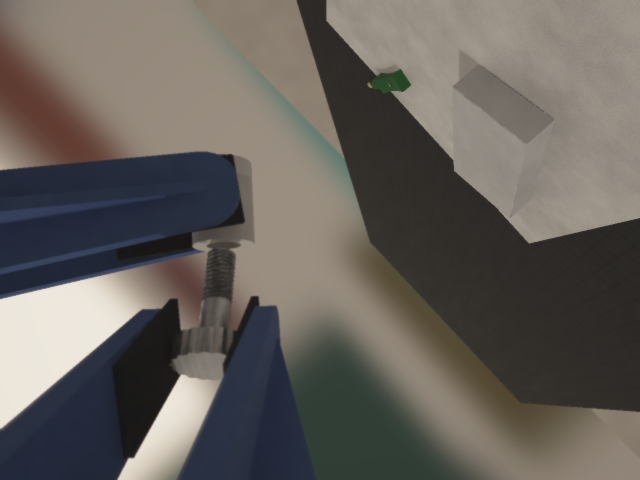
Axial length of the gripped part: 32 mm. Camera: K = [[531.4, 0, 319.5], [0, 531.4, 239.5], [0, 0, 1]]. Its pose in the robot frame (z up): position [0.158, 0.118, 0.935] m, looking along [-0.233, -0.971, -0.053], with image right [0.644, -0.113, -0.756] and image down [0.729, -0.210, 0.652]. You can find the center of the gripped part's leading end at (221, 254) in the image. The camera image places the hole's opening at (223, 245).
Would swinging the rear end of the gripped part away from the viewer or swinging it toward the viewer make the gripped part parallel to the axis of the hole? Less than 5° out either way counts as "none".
away

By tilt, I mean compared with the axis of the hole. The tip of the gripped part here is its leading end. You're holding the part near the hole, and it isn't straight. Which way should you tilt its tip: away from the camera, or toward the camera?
toward

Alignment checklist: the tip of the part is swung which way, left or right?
right

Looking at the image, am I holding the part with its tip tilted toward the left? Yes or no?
No

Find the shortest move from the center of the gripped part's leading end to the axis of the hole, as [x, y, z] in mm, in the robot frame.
[-0.2, -3.5, 0.3]

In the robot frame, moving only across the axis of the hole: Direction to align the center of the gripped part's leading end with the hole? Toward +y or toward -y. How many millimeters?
3.5 mm -y

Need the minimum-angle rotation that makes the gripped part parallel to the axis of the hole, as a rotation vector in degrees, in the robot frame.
[13, 0, -17]

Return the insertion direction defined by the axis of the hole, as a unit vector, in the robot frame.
[-0.80, 0.00, -0.60]

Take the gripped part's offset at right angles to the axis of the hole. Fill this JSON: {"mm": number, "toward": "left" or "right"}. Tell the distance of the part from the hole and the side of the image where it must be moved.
{"mm": 0.6, "toward": "right"}

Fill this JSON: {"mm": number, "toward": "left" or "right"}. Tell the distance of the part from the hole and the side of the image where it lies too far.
{"mm": 0.6, "toward": "left"}
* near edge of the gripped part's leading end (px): (222, 247)
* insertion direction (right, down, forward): [-0.07, -0.97, 0.22]
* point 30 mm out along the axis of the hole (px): (227, 354)
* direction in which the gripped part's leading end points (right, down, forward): [-0.01, -0.83, 0.55]
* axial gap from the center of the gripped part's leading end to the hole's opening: 3.2 mm
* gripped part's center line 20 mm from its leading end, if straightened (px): (223, 328)
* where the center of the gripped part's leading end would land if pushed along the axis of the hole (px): (221, 243)
